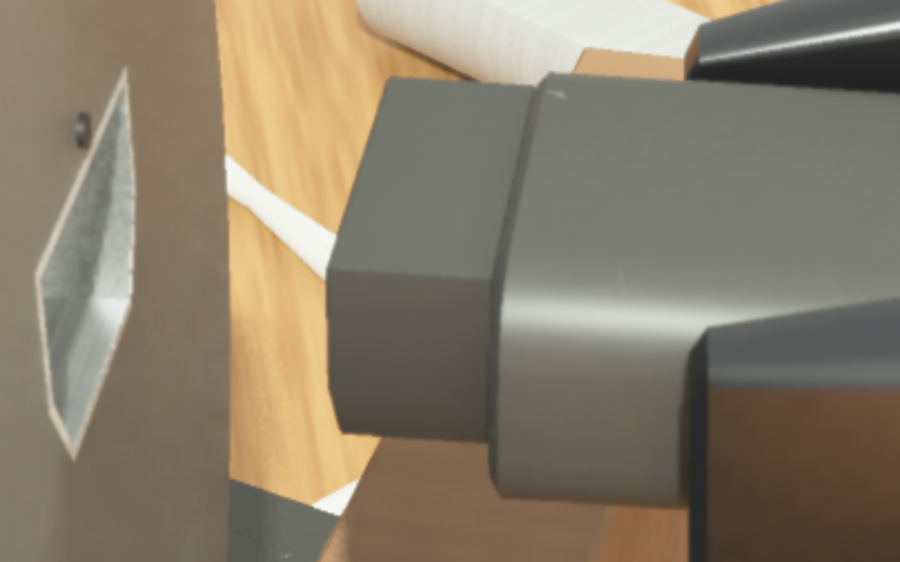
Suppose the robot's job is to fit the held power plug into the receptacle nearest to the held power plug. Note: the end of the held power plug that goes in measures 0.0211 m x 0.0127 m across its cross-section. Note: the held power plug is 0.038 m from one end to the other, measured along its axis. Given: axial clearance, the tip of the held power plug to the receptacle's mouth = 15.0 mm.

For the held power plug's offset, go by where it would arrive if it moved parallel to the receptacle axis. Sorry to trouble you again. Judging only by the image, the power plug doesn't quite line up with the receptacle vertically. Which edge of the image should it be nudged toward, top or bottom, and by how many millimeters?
Bottom, 1.0 mm
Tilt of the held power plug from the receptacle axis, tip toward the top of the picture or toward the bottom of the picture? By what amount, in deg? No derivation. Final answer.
2° up
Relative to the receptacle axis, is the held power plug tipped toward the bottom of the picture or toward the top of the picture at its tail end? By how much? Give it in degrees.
2° down
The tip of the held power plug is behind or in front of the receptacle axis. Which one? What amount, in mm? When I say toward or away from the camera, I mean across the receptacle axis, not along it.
1.0 mm in front
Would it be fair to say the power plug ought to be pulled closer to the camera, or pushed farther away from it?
pushed
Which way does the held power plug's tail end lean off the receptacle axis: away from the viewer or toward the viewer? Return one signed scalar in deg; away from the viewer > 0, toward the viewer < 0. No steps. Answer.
-1
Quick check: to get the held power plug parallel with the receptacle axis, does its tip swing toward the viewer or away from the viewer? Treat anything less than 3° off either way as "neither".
neither
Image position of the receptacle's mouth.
(93, 274)
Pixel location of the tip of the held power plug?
(358, 264)
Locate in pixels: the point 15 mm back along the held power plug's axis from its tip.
(625, 281)
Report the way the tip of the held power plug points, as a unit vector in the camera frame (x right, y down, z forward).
[-1.00, -0.07, -0.01]
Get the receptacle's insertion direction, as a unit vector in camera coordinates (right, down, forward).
[-1.00, -0.03, -0.03]
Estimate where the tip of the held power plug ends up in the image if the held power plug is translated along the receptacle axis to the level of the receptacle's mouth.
(90, 256)
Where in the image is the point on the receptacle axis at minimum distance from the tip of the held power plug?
(360, 281)
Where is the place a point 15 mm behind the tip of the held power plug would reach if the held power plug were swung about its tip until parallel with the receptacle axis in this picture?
(626, 271)
